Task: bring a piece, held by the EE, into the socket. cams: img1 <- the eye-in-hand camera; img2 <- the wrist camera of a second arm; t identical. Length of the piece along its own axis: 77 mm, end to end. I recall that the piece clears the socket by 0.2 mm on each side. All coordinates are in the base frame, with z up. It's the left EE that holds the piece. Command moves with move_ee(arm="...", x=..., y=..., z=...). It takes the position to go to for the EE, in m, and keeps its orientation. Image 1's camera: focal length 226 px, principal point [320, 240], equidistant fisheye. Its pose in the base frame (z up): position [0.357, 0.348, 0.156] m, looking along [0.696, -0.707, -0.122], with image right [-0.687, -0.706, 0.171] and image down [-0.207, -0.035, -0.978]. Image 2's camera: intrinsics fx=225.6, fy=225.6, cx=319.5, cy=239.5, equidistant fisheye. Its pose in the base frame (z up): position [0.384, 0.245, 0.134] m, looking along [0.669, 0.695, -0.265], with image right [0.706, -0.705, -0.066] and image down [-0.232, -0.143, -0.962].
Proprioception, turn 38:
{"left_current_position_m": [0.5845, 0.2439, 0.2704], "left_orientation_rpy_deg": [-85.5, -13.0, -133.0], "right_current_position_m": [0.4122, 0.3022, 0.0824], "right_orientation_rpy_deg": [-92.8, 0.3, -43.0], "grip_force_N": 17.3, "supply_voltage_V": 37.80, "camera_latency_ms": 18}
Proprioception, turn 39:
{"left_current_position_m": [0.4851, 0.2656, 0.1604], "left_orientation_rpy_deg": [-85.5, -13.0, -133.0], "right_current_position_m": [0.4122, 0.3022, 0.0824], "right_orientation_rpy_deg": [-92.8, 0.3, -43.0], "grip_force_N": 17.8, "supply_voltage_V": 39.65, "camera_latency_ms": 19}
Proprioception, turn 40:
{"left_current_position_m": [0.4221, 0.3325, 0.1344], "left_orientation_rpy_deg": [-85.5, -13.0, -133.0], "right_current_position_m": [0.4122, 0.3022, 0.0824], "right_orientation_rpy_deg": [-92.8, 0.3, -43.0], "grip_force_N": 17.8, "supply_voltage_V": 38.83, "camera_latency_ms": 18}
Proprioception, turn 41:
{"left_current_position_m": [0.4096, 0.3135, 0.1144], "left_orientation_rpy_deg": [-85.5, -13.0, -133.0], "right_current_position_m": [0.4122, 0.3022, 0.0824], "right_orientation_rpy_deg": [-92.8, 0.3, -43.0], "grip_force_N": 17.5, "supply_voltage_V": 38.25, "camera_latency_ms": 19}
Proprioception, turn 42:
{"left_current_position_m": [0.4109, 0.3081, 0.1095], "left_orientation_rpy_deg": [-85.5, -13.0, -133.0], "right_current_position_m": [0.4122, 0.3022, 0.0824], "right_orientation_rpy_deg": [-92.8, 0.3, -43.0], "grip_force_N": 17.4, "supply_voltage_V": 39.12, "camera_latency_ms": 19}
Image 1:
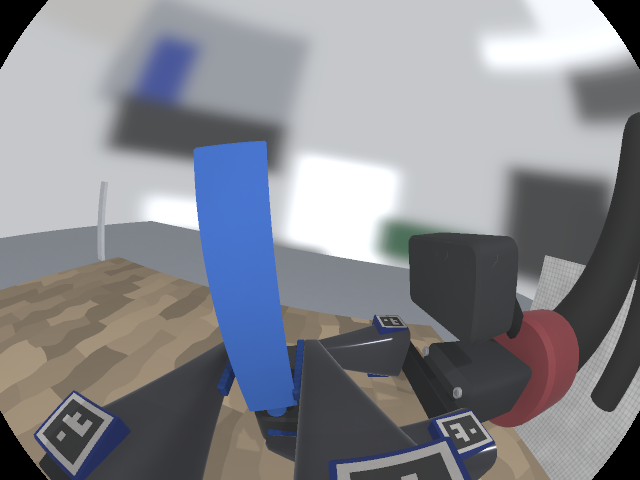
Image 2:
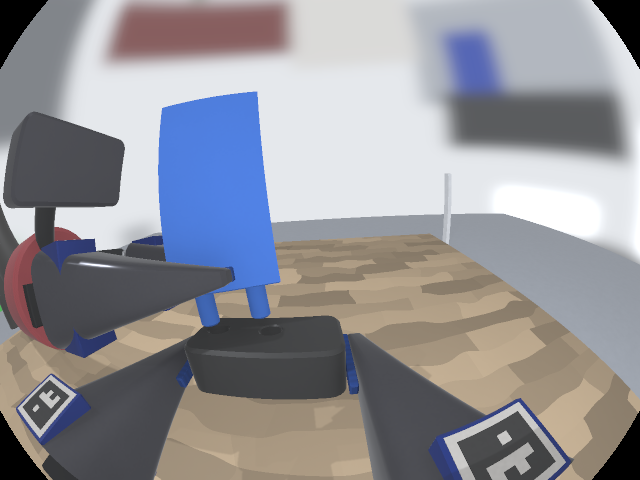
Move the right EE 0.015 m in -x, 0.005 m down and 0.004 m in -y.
move_ee(arm="right", x=0.3972, y=0.2982, z=0.0774)

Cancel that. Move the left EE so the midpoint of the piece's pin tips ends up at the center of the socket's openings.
move_ee(arm="left", x=0.4106, y=0.3020, z=0.1091)
